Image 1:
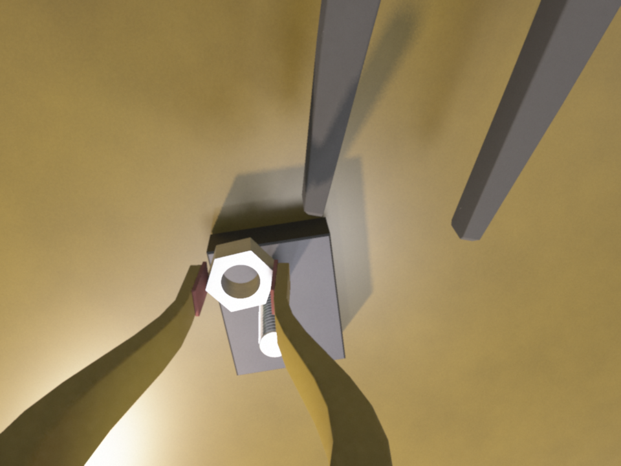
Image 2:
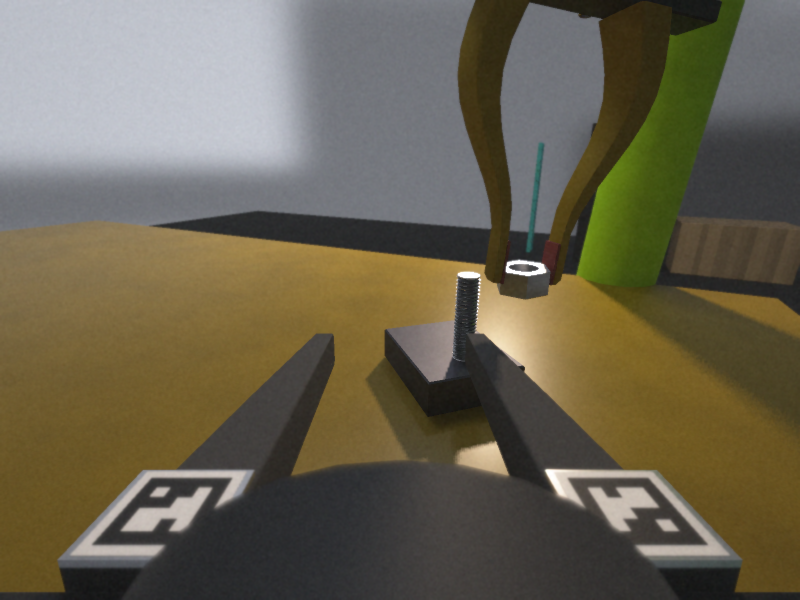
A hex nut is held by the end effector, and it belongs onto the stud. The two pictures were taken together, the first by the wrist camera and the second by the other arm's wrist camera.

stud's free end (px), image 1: x=275, y=344
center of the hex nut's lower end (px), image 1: x=240, y=266
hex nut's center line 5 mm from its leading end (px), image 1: x=240, y=275
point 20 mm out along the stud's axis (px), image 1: x=276, y=392
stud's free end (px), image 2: x=468, y=274
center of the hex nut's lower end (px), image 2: x=521, y=290
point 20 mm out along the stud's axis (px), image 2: x=472, y=226
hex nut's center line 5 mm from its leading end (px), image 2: x=522, y=277
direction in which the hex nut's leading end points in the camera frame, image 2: [0.02, 0.94, 0.35]
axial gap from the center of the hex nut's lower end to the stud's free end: 1.4 mm
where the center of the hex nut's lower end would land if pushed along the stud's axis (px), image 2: x=521, y=294
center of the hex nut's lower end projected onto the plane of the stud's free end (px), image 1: x=241, y=264

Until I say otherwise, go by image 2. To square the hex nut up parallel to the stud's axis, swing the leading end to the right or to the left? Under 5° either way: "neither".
neither

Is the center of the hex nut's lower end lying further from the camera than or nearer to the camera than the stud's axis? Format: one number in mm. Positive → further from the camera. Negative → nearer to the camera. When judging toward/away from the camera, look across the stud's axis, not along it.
-21.6

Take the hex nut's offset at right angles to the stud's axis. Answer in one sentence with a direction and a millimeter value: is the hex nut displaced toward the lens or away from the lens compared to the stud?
It is displaced 21.6 mm toward the lens.

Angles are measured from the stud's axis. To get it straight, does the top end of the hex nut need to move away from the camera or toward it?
Away

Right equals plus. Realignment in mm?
-20.0 mm

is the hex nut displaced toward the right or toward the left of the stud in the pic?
toward the right
